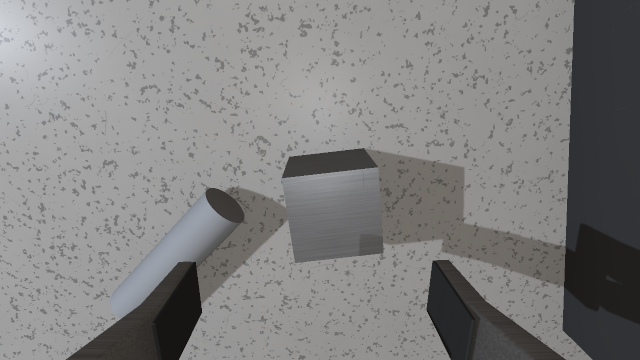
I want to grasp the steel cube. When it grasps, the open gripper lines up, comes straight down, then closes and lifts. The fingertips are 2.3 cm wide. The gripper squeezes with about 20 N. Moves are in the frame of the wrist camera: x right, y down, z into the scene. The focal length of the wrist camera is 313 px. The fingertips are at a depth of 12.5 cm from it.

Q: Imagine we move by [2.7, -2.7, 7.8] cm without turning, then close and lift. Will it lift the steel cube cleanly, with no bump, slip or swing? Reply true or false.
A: true

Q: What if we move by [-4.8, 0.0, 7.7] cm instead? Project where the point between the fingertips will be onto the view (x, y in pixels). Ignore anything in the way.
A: [242, 245]

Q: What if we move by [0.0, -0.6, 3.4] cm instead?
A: [316, 252]

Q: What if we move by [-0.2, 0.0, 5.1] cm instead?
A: [313, 255]

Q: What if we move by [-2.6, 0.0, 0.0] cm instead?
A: [248, 286]

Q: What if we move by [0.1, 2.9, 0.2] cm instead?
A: [318, 355]

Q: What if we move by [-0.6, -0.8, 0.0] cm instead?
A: [300, 266]

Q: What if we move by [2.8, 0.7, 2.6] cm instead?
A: [373, 283]
